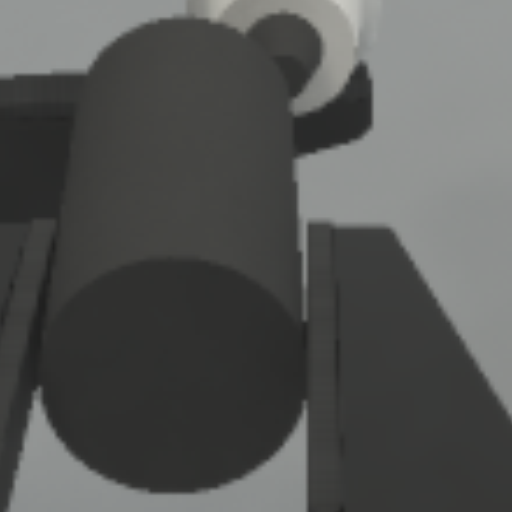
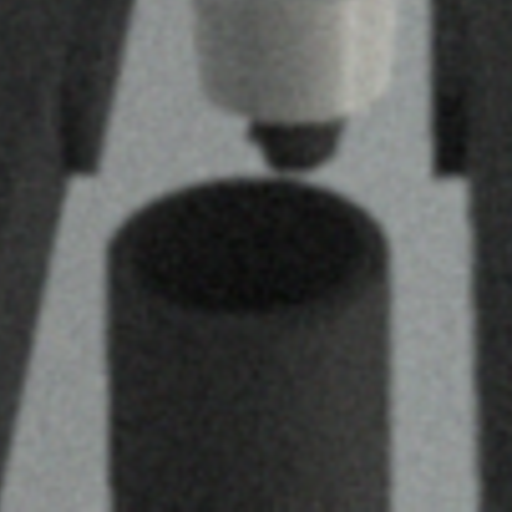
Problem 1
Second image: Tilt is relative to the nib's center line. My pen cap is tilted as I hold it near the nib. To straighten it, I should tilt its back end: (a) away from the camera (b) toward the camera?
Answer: b
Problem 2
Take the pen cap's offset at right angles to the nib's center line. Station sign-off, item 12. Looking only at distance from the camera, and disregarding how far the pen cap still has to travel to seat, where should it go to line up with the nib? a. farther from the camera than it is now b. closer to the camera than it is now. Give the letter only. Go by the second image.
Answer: a
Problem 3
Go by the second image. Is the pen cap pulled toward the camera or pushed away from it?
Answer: pulled
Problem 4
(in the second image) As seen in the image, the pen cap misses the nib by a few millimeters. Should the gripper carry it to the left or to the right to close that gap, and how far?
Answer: To the right, 2.9 mm
